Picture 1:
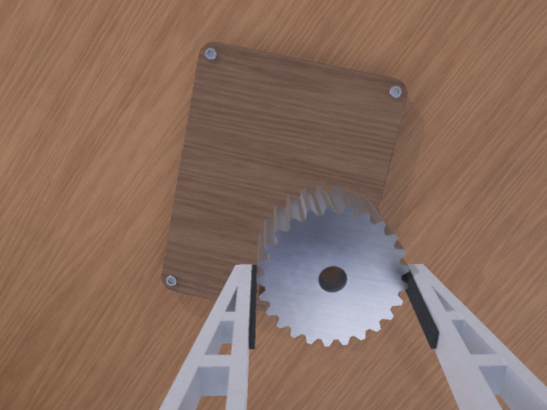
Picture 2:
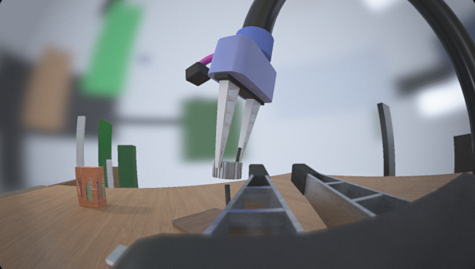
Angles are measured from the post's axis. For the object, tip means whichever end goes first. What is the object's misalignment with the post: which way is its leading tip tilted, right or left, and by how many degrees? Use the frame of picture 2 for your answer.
Left, 7 degrees
